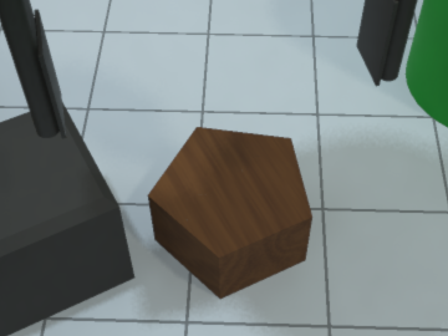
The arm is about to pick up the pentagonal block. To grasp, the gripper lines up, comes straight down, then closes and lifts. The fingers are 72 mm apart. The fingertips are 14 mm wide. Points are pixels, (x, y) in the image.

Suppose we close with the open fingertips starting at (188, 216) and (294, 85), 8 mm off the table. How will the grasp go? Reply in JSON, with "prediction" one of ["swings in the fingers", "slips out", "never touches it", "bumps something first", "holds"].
{"prediction": "bumps something first"}
